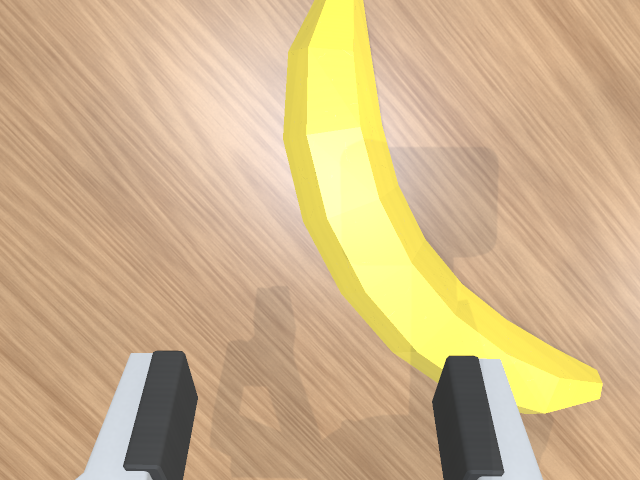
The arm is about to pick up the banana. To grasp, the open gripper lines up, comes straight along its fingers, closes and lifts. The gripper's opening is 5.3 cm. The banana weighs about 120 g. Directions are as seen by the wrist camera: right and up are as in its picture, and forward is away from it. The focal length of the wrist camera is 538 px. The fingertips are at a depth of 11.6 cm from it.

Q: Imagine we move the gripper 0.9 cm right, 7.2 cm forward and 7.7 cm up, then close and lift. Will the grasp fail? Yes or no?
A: No

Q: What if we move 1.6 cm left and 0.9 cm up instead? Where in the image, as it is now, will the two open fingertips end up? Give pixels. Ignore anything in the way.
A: [116, 334] and [362, 338]

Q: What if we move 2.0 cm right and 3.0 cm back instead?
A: [275, 422] and [607, 428]
